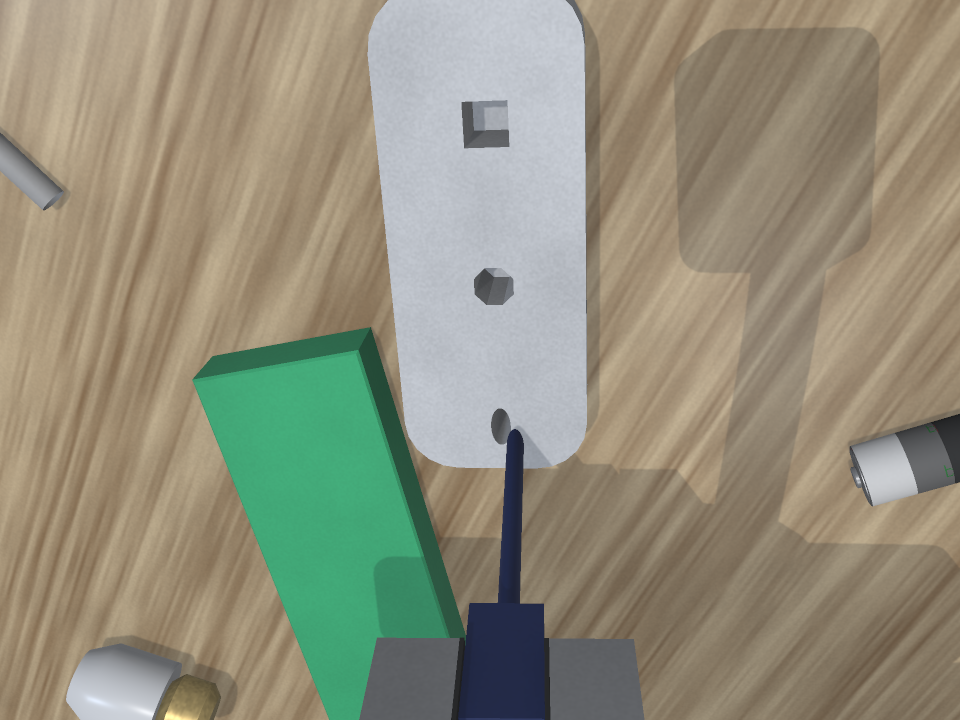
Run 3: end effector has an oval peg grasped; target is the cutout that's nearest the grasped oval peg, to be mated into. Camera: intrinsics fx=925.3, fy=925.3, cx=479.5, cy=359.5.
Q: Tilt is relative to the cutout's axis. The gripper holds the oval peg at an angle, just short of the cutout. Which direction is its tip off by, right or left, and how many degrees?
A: Left, 3 degrees
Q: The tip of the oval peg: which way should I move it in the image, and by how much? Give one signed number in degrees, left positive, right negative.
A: -3°
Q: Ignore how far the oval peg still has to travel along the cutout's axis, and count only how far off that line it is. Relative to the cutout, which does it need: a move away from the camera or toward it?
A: toward
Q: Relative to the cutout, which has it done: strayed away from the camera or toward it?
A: away
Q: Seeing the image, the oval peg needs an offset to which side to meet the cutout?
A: The left
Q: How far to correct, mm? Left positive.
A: 3.7 mm
